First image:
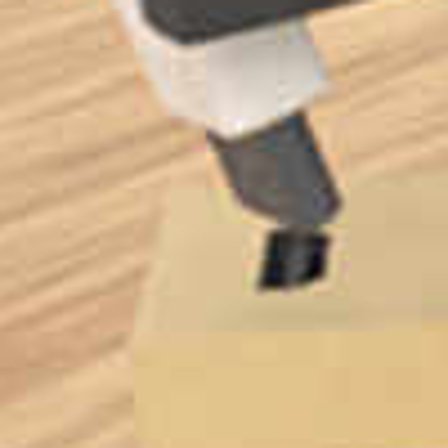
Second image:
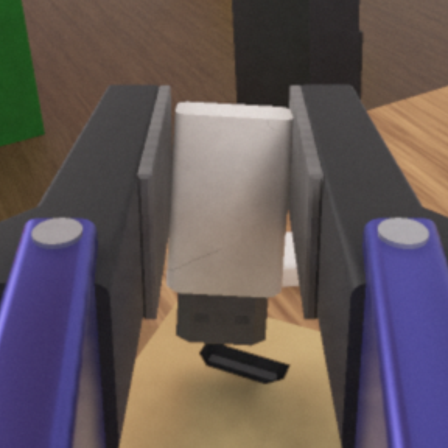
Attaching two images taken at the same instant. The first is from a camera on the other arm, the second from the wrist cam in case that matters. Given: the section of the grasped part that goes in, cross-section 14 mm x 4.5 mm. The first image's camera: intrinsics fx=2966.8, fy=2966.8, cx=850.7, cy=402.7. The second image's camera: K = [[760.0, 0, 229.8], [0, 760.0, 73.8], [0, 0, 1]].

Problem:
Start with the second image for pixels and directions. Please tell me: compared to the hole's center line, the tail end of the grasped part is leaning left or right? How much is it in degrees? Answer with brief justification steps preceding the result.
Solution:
Tip at [220, 337]
30 mm back along its center line: [231, 151]
If it were straight, that would be at [209, 174]
The difference has a component of 24.2 px right
At about 6.93 px/mm, that's 24.2 / 6.93 = 3.5 mm
Its tail end leans asin(3.5 / 30) = 7° that way, so its tip points left
Final answer: right, 7°
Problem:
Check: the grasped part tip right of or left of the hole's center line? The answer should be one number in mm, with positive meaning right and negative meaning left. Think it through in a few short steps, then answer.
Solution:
Tip at [220, 337], hole at [241, 363]
Gap along the axis ≈ 4.9 mm
Pushed straight in, it lands at [222, 360]
Its miss has a component of 19.4 px left
Scale that way ≈ 6.32 px/mm
Offset = 19.4 / 6.32 = 3.1 mm
Final answer: -3.1
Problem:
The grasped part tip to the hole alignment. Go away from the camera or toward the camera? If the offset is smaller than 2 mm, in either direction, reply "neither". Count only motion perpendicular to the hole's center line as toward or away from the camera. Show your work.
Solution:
The second image: tip at [220, 337], hole at [241, 363]
The first image: tip at [296, 209], hole at [295, 257]
Let g be the gap along the axis, d the offset away from the second image's camera, and s the offset to the right in the second image
s ≈ -3.1 mm
In the second image it looks 3.9 mm out along the axis: 0.69 g + 0.72 d + 0.01 s = 3.9
In the first image it looks 3.6 mm out along the axis: 0.95 g - 0.12 d + 0.3 s = 3.6
Solving: g = 4.9 mm, d = 0.8 mm
Final answer: neither
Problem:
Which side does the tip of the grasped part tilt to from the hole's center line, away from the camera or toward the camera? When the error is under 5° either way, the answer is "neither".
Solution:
toward
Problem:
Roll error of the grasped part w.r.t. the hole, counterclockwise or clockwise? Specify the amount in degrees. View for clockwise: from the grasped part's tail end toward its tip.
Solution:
counterclockwise, 24°
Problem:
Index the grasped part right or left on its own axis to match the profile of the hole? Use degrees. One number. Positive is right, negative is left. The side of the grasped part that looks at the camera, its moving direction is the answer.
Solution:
-24
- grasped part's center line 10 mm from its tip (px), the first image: [243, 87]
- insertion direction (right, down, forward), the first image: [0.02, 0.93, 0.38]
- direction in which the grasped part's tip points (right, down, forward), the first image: [0.31, 0.86, 0.41]
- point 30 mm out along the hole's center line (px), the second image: [233, 205]
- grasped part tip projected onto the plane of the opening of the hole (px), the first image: [302, 270]
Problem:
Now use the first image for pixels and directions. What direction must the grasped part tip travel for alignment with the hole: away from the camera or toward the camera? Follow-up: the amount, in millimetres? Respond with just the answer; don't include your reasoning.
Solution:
away, 3.1 mm
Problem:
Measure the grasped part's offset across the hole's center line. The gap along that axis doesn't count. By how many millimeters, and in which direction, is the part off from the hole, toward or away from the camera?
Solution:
3.1 mm toward the camera
